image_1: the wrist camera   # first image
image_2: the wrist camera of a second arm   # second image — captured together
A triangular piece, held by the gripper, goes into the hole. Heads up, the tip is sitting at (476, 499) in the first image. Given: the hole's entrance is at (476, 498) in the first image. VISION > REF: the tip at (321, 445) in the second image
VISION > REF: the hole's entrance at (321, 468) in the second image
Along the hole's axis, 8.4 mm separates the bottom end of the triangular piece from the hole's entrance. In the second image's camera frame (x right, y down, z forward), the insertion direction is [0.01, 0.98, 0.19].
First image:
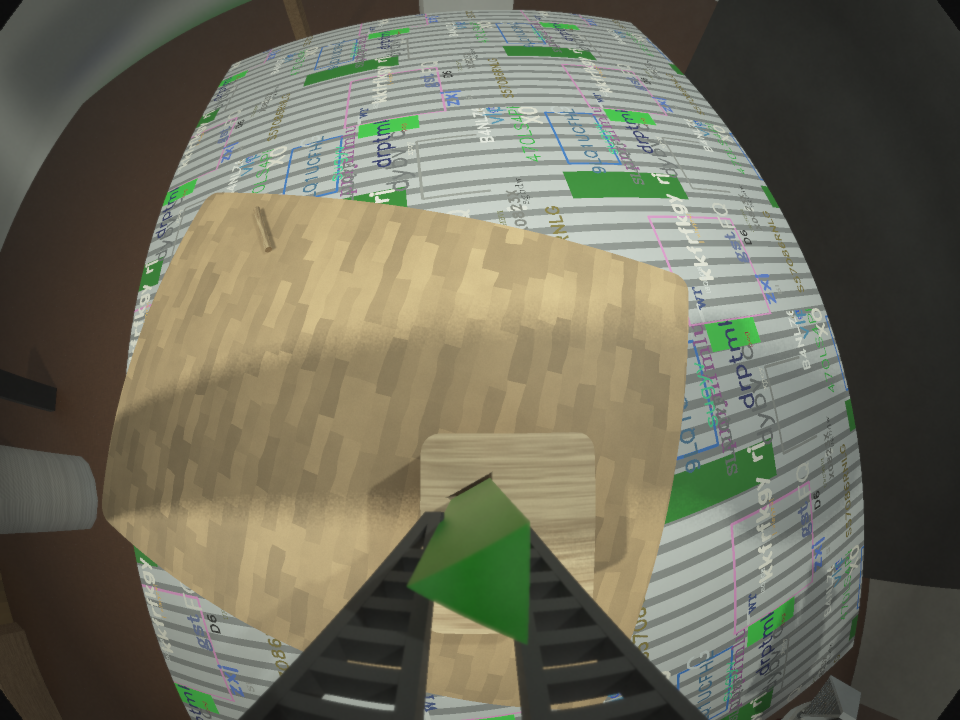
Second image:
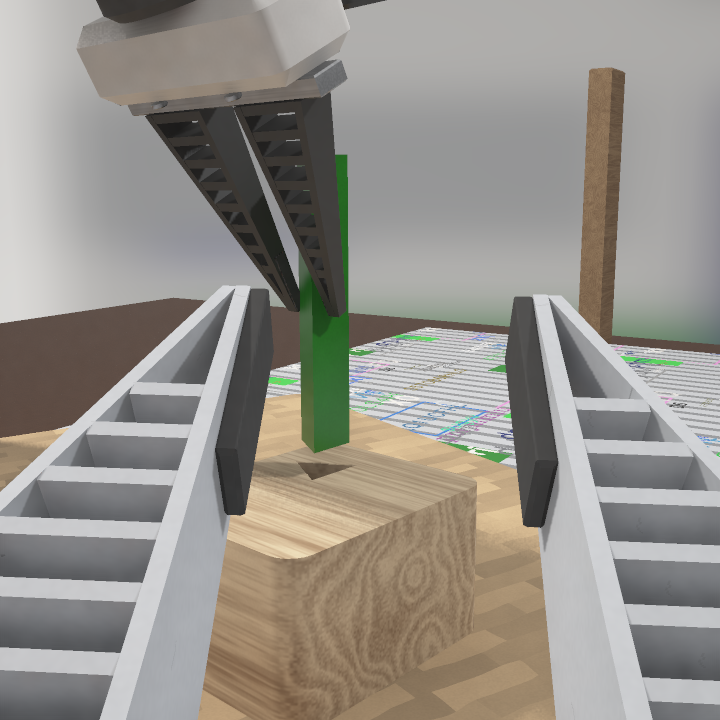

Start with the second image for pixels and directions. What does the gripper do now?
It's lined up and straight, so push it straight in.
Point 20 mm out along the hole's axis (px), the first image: (477, 504)
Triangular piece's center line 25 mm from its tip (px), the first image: (478, 508)
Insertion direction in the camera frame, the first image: [-0.02, 0.27, 0.96]
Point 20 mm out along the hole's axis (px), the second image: (320, 412)
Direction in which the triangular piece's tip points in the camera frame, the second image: [0.01, 0.98, 0.19]
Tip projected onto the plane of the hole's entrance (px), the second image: (322, 468)
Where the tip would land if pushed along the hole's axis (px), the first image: (476, 497)
